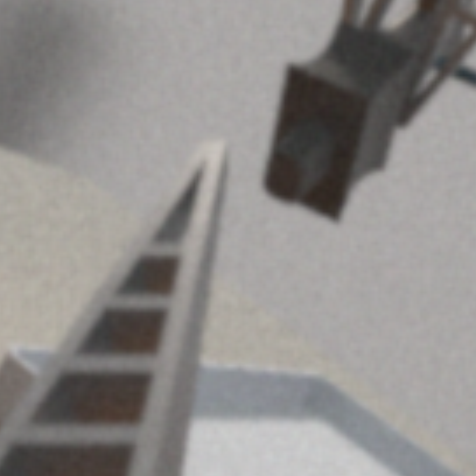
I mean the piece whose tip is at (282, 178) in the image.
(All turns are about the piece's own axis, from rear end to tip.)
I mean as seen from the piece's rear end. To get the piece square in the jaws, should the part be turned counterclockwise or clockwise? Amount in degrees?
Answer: 7° counterclockwise
